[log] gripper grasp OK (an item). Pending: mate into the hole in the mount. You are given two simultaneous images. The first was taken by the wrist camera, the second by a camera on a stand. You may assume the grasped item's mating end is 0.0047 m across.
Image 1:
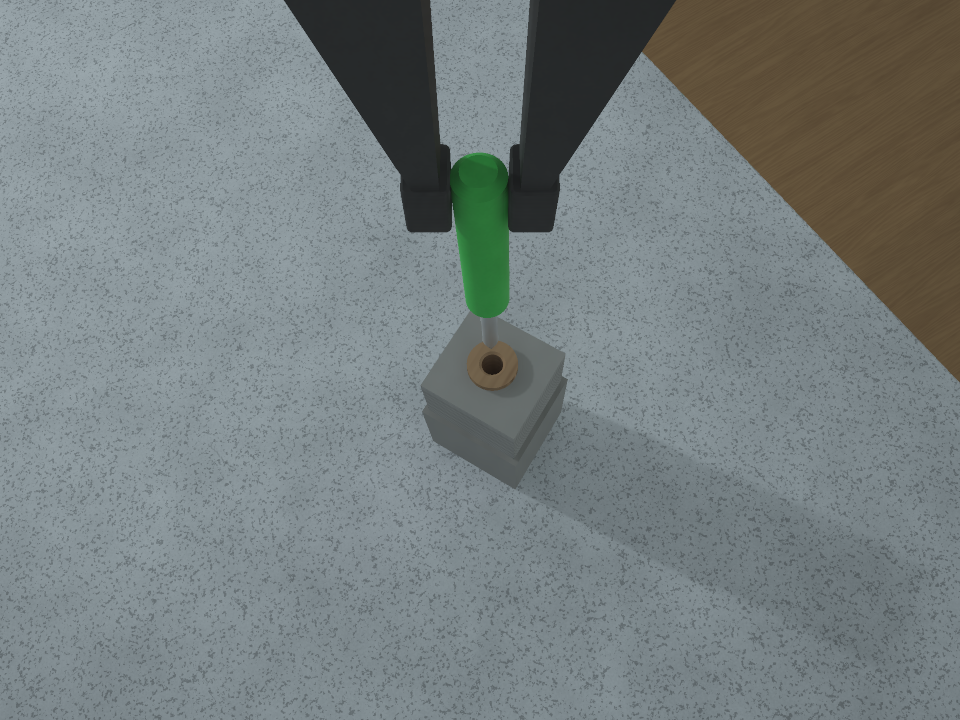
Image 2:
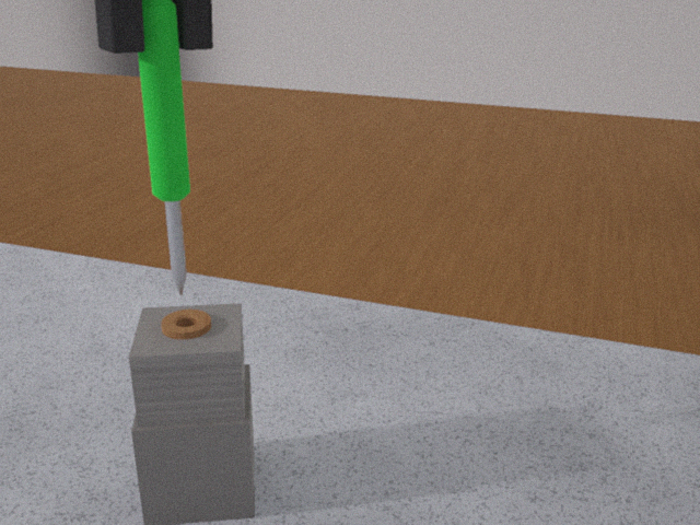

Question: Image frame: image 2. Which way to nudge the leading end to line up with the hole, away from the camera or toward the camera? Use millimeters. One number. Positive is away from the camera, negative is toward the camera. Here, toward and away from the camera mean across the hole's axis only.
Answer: -1.6
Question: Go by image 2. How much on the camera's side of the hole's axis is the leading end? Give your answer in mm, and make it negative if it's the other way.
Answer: -1.6
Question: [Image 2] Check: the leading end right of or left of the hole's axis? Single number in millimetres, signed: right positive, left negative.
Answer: -0.9
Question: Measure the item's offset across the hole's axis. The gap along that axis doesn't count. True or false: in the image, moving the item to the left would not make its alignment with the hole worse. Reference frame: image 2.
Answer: False
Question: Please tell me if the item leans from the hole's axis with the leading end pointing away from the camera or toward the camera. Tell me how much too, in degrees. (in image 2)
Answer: 0 deg
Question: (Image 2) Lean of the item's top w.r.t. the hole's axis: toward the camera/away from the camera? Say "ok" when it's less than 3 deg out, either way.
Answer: ok
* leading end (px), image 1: (491, 348)
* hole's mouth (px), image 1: (492, 363)
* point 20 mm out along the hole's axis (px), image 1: (490, 340)
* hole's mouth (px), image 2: (186, 320)
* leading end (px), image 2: (181, 294)
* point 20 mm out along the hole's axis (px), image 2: (181, 266)
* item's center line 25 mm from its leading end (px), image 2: (174, 224)
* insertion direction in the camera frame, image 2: [-0.01, 0.91, 0.41]
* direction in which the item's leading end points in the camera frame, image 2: [-0.01, 0.91, 0.41]
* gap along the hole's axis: 9.0 mm
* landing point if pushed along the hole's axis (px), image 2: (183, 318)
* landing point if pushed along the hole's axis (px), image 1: (491, 358)
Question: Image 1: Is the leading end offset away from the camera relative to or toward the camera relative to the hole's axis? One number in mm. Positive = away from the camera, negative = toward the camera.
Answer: 1.8
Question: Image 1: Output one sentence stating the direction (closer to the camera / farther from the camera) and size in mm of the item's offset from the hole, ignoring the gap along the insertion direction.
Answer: The item is 1.8 mm farther from the camera.
